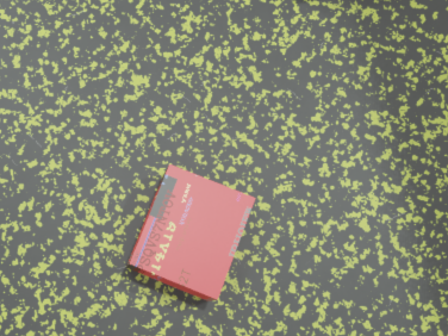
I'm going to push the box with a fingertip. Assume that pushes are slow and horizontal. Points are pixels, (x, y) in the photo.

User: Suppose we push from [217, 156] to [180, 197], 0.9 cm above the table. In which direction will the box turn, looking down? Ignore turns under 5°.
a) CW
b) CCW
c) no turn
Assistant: b
